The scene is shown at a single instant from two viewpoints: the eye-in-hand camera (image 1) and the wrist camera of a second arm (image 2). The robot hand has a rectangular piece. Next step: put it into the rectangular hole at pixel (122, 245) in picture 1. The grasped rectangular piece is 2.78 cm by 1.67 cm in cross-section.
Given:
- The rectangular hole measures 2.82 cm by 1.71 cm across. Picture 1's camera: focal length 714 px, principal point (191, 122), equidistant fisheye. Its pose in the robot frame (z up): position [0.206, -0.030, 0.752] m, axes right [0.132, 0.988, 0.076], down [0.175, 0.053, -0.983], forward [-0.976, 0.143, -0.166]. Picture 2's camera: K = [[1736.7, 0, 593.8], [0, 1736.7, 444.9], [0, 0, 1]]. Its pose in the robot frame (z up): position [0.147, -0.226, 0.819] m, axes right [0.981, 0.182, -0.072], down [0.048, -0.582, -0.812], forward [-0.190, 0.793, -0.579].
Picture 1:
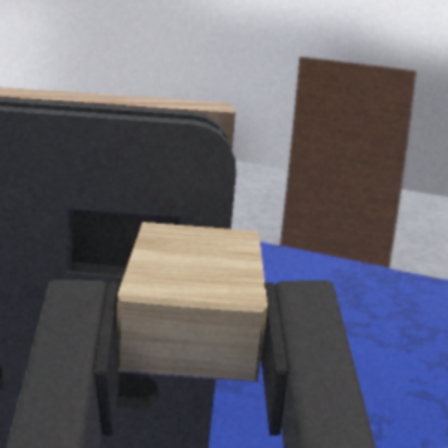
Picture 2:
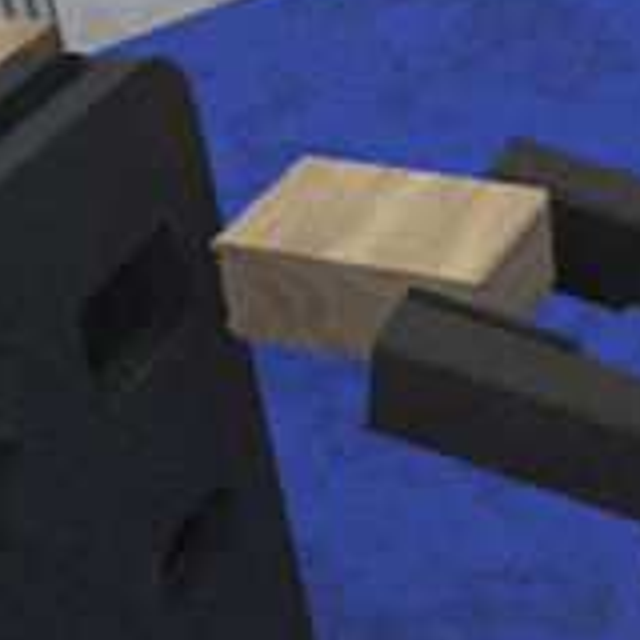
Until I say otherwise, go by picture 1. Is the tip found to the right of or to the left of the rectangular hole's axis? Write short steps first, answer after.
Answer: Tip at (198, 257), rectangular hole at (122, 245)
Gap along the axis ≈ 12.2 mm
Pushed straight in, it lands at (196, 241)
Its miss has a component of 74.2 px to the right
Scale that way ≈ 3.83 px/mm
Offset = 74.2 / 3.83 = 19.4 mm
Final answer: Right

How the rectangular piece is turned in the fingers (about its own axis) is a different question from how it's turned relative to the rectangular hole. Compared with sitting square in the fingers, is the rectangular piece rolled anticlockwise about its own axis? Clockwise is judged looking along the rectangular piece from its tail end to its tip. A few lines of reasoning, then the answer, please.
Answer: Across its tip, its midline runs from (145, 253) to (251, 261)
Square in the fingers, that would run from (145, 256) to (251, 258)
So it's rolled about 4° clockwise
Final answer: No

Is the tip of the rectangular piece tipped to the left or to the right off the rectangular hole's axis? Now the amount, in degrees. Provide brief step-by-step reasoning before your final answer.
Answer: Tip at (198, 257)
30 mm back along its center line: (192, 311)
If it were straight, that would be at (202, 308)
The difference has a component of 9.8 px to the left
At about 4.87 px/mm, that's 9.8 / 4.87 = 2.0 mm
Its tail end leans asin(2.0 / 30) = 4° that way, so its tip points to the right
Final answer: Right, 4 degrees

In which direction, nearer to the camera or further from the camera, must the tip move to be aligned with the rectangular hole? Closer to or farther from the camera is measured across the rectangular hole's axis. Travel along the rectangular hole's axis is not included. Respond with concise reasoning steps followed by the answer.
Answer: Picture 1: tip at (198, 257), rectangular hole at (122, 245)
Picture 2: tip at (265, 243), rectangular hole at (139, 314)
Let g be the gap along the axis, d the offset away from picture 1's camera, and s the offset to the right in picture 1
s ≈ 19.4 mm
In picture 1 it looks -1.0 mm out along the axis: 0.34 g + 0.93 d - 0.14 s = -1.0
In picture 2 it looks 17.9 mm out along the axis: 0.86 g + 0.29 d + 0.43 s = 17.9
Solving: g = 12.0 mm, d = -2.5 mm
Final answer: Further
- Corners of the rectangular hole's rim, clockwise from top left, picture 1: (70, 210), (178, 218), (173, 279), (68, 271)
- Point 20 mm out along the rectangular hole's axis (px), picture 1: (116, 274)
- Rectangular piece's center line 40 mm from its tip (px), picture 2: (499, 280)
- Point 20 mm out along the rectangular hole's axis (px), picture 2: (259, 326)
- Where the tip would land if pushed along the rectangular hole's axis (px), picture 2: (195, 237)

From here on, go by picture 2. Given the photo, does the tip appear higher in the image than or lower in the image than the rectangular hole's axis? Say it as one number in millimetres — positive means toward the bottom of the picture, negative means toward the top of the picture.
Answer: -12.7

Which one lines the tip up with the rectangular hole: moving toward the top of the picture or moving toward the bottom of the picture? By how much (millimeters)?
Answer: Down, 12.7 mm

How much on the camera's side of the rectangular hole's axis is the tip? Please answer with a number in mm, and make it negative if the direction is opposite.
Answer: -14.9

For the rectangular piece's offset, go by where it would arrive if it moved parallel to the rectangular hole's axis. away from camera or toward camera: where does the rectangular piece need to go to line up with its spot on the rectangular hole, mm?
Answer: toward camera, 14.9 mm
